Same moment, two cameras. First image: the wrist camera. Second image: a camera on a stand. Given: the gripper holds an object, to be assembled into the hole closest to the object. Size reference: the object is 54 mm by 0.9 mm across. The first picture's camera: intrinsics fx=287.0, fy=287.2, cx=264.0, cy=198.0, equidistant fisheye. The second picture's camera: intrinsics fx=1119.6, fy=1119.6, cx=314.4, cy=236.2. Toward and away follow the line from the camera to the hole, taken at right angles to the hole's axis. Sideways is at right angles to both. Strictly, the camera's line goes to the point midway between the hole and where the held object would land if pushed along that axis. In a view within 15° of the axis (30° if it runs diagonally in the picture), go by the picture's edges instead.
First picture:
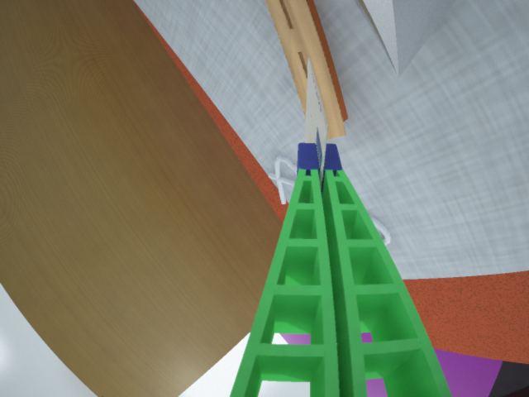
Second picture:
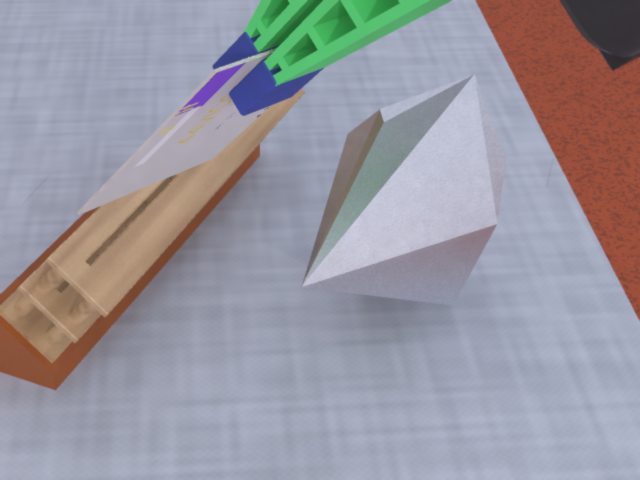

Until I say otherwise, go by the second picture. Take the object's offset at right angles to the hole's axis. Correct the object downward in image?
Yes

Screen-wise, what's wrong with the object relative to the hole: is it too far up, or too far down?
It's too far up on the screen.

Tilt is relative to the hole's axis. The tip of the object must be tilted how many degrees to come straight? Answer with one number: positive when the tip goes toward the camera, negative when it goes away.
+9.1°

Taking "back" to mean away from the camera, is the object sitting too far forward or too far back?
too far forward

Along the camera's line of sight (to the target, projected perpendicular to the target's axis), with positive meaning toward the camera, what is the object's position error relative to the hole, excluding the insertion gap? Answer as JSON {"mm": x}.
{"mm": 1.3}

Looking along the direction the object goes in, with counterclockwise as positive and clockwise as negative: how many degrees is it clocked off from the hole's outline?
-18.3°
